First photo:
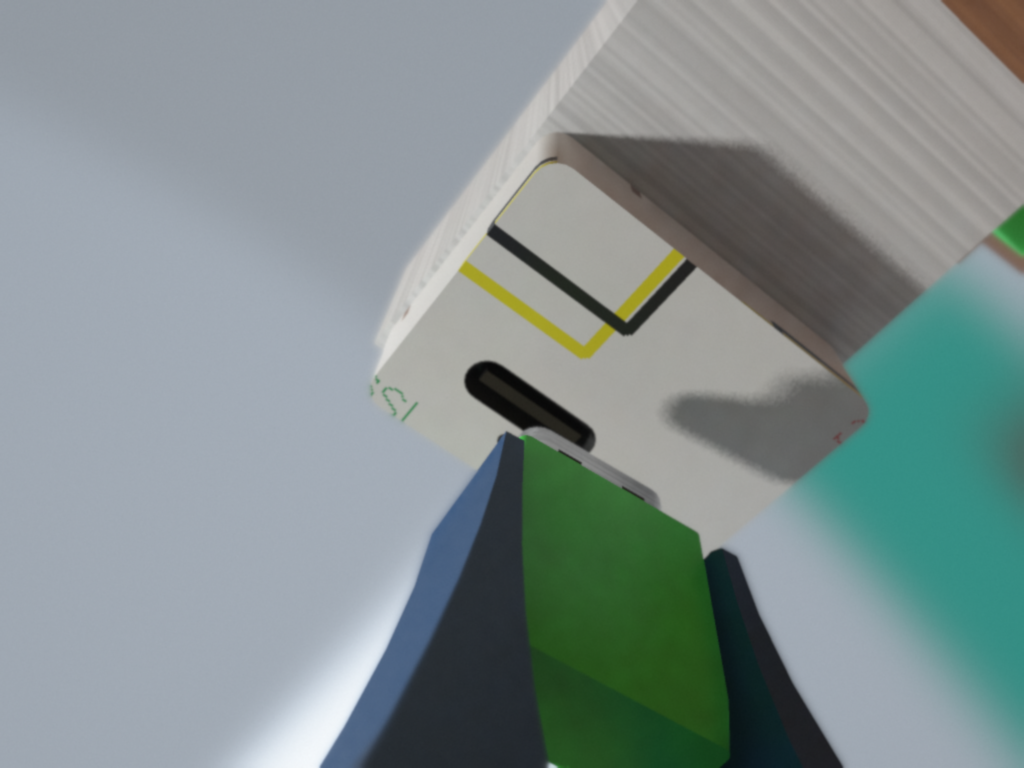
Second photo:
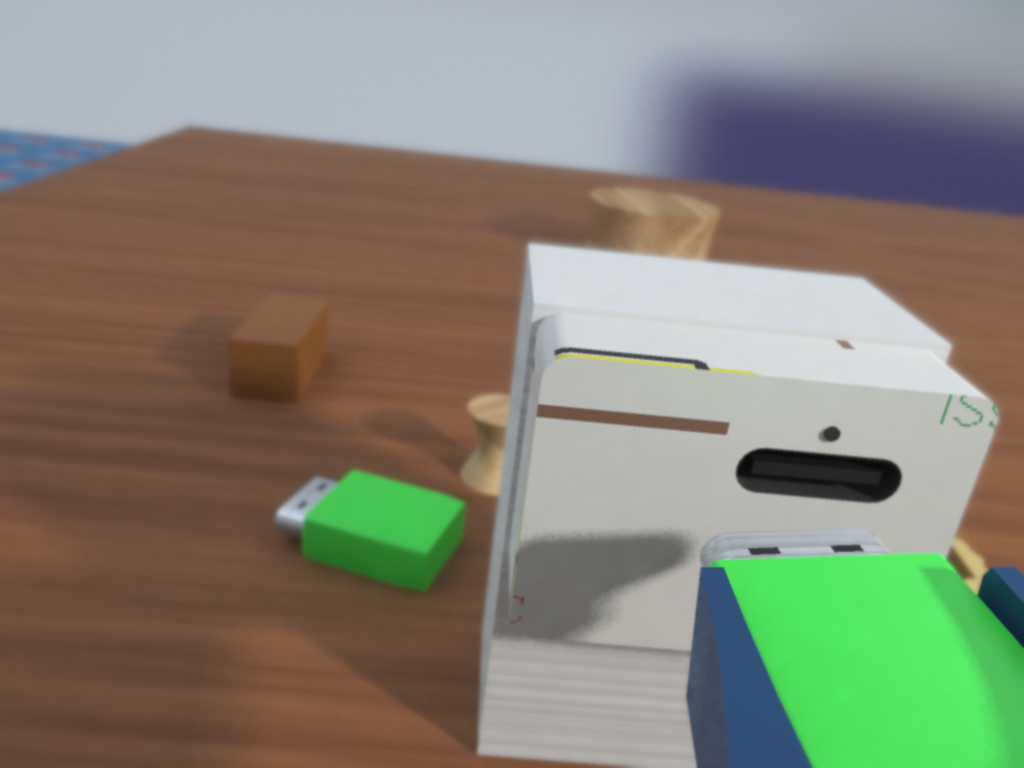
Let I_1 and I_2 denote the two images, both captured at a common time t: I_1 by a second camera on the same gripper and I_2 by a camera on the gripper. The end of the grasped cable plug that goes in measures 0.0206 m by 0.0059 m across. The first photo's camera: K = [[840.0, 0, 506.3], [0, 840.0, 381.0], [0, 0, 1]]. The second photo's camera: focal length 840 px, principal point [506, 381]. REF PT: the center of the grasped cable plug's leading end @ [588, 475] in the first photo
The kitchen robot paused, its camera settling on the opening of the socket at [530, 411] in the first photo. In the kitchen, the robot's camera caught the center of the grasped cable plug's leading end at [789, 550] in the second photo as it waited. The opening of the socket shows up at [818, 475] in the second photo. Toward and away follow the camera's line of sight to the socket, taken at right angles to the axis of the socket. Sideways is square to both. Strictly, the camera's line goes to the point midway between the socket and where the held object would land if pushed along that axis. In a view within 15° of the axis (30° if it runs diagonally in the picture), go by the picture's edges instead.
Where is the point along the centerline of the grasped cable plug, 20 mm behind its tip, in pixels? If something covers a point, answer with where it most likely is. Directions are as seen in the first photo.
[586, 582]
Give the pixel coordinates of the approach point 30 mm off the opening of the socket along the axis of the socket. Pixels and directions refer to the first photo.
[523, 557]
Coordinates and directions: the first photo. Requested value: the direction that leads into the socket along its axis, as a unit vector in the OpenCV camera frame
[0.05, -0.49, 0.87]
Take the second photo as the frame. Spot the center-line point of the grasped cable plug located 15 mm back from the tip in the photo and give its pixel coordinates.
[844, 642]
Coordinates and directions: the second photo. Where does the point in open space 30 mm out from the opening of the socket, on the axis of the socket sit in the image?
[928, 639]
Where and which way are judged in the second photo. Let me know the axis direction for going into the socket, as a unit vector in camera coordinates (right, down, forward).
[0.00, -0.40, 0.91]
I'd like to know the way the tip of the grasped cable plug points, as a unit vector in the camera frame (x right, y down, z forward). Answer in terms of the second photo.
[-0.05, -0.41, 0.91]
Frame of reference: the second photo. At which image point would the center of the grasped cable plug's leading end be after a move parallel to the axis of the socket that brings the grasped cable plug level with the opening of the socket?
[758, 493]
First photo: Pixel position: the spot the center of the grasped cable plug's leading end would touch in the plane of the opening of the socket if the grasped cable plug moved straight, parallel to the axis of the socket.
[585, 422]
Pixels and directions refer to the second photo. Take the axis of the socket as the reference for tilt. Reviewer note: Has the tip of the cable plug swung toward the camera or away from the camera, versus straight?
The tip has swung 2° toward the camera.
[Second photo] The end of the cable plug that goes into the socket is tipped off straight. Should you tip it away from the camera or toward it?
away
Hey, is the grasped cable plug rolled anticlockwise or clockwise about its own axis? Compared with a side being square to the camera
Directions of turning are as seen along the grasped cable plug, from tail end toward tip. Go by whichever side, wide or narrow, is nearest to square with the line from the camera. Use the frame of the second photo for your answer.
Clockwise
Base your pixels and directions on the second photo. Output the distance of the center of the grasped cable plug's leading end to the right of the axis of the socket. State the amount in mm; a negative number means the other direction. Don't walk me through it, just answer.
-7
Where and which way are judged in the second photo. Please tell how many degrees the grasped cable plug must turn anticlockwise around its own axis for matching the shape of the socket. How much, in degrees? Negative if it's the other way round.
-6
